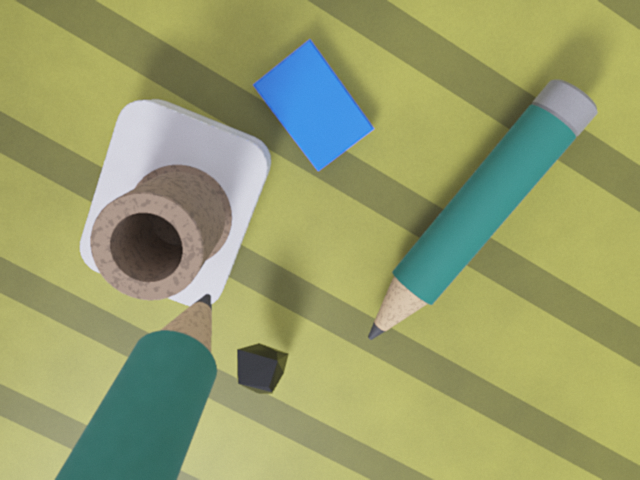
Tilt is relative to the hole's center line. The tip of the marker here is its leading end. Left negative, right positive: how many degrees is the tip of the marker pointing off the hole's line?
6.9°

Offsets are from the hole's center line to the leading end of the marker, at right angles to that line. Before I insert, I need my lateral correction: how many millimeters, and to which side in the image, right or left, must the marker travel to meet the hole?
16.2 mm, left

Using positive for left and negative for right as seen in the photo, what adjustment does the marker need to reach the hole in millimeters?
+16.2 mm

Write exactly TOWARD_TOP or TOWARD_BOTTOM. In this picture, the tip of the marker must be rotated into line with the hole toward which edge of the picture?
TOWARD_BOTTOM

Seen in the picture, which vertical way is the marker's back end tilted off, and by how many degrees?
Down, 14.8°

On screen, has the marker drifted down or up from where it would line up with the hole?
Down
